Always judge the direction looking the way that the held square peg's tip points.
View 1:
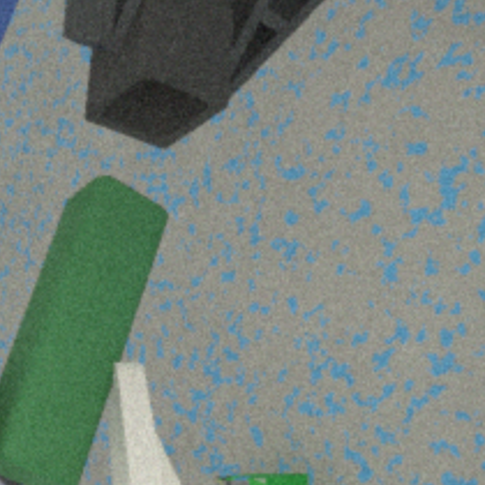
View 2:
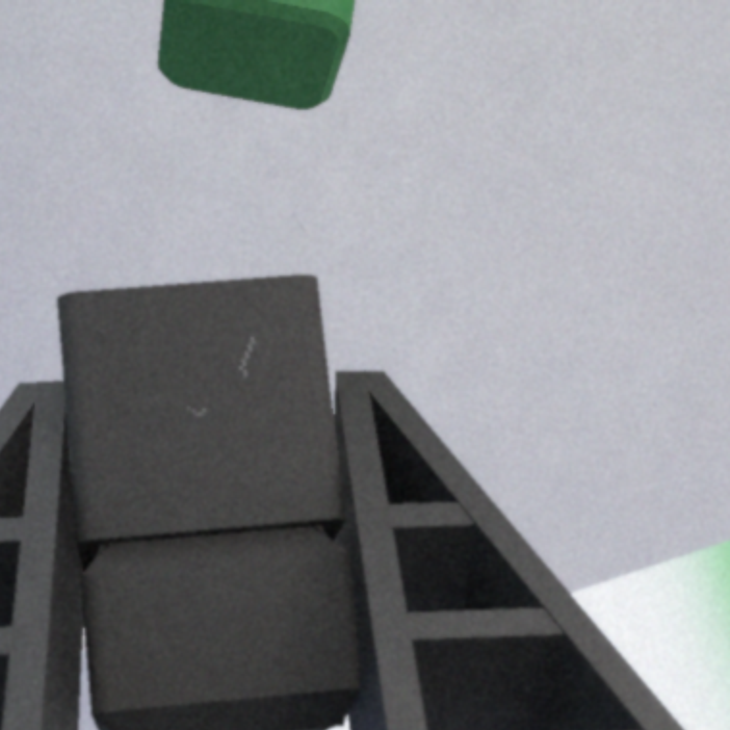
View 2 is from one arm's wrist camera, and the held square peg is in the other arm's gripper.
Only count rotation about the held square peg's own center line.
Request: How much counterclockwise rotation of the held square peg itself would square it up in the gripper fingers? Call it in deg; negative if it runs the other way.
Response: 24
